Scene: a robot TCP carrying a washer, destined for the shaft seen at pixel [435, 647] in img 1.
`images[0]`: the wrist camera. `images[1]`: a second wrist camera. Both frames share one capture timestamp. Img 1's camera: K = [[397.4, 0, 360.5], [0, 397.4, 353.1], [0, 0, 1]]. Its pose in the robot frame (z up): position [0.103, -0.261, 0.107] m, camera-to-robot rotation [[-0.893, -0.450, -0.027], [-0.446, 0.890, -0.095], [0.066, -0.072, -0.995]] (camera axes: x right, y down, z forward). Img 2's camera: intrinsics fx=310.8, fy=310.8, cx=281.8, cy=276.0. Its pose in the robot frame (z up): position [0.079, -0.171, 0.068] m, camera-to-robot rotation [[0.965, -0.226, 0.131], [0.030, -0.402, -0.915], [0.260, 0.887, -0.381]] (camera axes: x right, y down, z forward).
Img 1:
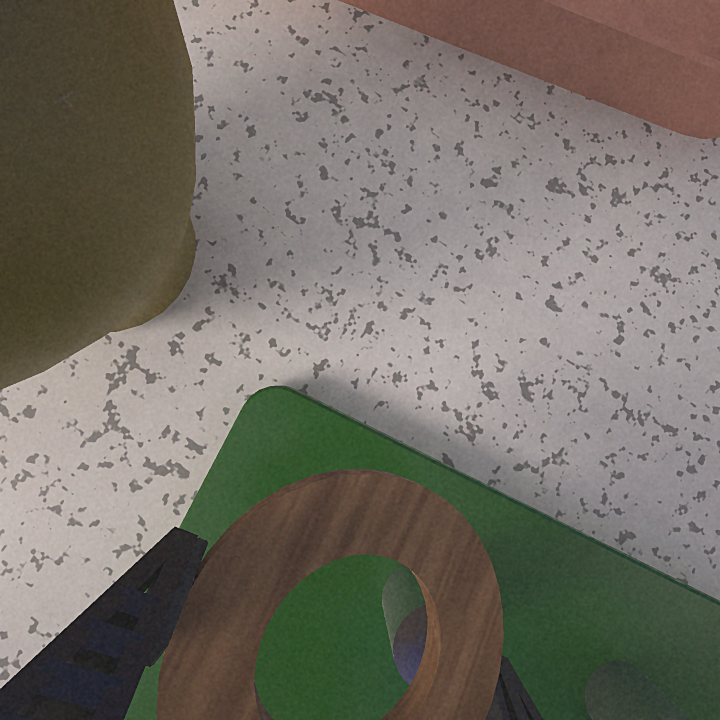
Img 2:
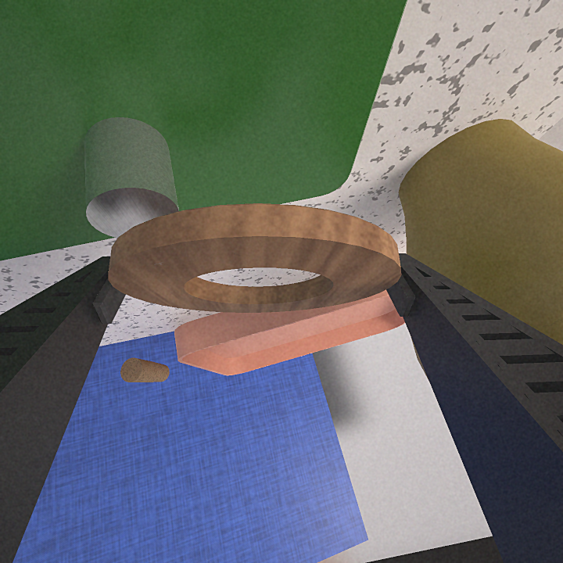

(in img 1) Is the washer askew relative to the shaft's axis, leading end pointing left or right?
left

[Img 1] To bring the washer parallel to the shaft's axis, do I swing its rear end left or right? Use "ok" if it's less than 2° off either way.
left

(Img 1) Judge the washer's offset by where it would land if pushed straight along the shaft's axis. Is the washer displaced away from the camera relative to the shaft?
No

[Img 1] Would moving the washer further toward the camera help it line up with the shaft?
No

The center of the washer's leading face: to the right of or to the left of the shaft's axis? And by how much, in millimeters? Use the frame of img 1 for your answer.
14.5 mm left
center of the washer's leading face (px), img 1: x=346, y=638
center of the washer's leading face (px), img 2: x=259, y=268
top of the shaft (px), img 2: x=135, y=216
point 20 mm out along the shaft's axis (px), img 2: x=144, y=310
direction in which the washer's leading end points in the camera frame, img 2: [-0.03, -0.96, 0.28]
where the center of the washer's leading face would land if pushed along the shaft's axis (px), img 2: x=242, y=204
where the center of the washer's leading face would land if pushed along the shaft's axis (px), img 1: x=343, y=586
